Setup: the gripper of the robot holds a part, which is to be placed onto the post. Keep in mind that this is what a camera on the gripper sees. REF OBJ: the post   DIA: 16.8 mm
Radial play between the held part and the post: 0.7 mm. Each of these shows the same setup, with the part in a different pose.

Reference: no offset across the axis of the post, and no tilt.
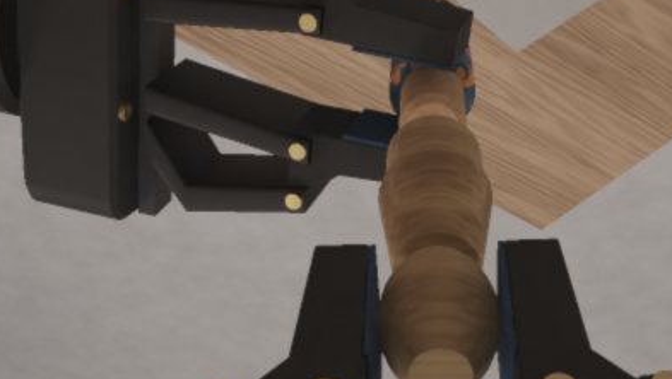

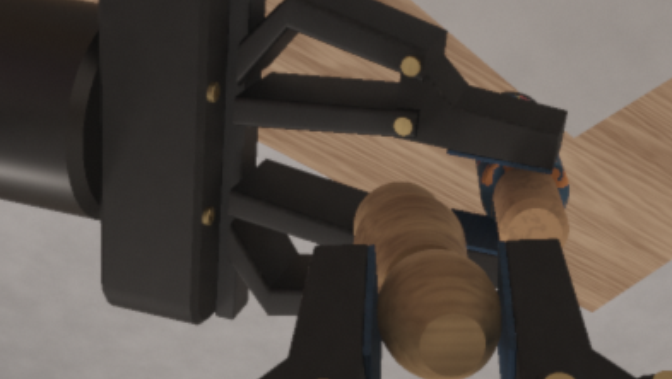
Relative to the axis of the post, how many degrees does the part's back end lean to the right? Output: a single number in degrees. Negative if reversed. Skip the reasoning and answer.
8
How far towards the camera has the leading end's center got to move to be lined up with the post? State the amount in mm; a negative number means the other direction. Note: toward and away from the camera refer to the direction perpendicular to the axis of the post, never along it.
-6
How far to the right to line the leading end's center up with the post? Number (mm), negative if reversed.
32
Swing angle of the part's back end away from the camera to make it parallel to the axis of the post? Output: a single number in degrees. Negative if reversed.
10
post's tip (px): (534, 233)
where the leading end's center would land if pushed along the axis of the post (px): (400, 221)
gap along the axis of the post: 3 mm

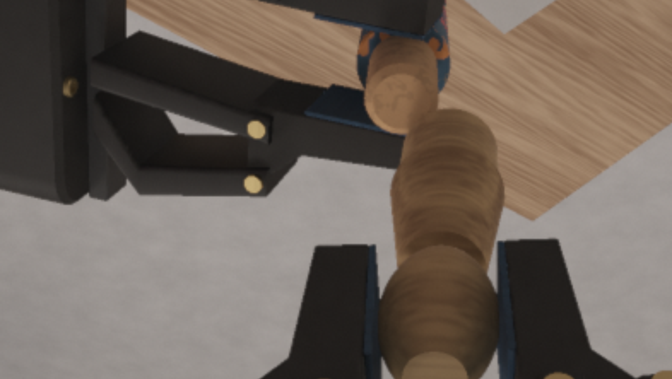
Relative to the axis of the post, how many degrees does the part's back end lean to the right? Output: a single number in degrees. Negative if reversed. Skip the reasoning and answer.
-3
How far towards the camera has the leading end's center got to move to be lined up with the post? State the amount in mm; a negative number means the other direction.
12
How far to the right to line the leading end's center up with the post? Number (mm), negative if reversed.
-11
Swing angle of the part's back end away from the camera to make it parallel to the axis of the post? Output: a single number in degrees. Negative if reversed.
-1
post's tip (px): (401, 102)
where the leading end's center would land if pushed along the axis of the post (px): (450, 149)
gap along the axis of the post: 2 mm

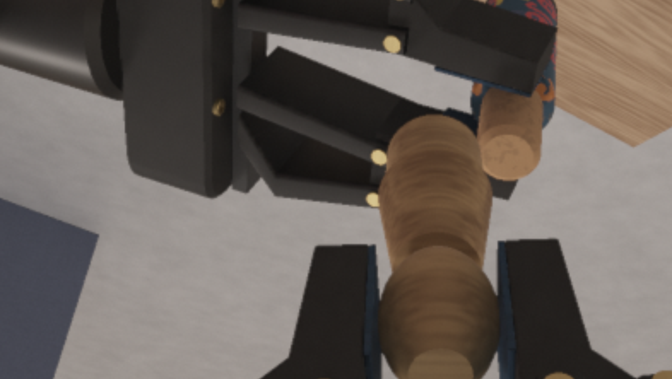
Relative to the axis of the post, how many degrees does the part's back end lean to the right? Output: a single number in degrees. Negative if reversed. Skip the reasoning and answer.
5
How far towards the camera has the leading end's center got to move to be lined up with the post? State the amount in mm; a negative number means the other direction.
-12
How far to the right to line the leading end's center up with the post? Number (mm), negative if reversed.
18
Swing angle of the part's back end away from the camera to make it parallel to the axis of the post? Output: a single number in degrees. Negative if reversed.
11
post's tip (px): (507, 156)
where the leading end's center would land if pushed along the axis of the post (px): (444, 106)
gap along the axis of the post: 25 mm

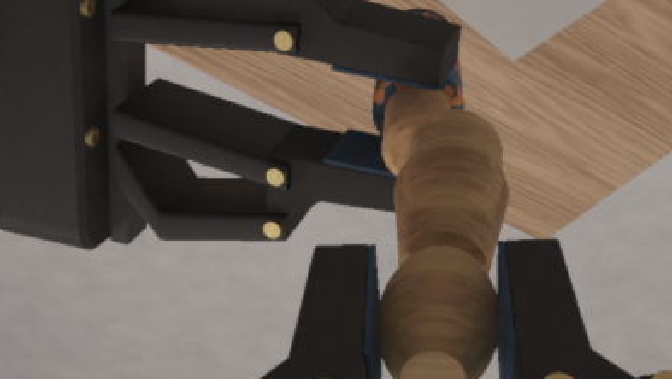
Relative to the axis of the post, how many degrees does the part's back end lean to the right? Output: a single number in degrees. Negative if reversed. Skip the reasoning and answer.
-4
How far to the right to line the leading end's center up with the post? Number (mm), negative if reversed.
-9
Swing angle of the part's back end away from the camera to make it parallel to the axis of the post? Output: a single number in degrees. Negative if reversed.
-1
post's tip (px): (418, 152)
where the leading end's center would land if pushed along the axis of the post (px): (455, 151)
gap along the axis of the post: 1 mm
